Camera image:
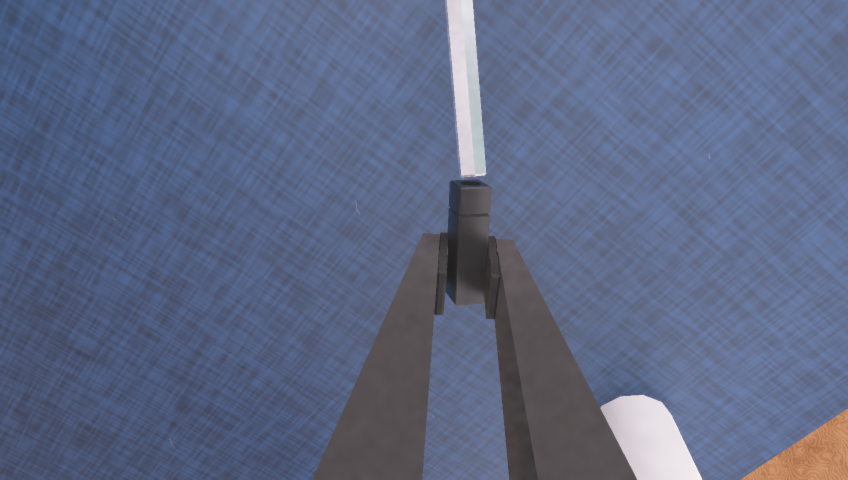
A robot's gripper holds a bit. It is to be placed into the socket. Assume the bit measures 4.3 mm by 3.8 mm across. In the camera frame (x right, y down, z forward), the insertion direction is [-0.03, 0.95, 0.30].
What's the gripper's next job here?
Tilt the bit's rear end 7.7° right and 12.0° to the near side, pivoting on its tip. Twist it 10.7° counterclockwise, as seen from its rear end. Shift the bit 44 mm to the far side. Then slide it straight in.
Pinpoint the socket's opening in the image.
(470, 183)
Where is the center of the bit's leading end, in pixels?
(472, 176)
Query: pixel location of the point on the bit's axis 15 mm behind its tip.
(464, 75)
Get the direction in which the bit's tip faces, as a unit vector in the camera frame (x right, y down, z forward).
[0.09, 0.99, 0.09]
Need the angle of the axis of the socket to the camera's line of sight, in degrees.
77.9
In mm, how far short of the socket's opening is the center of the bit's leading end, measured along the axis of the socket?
11 mm
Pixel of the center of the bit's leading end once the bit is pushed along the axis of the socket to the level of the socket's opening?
(469, 242)
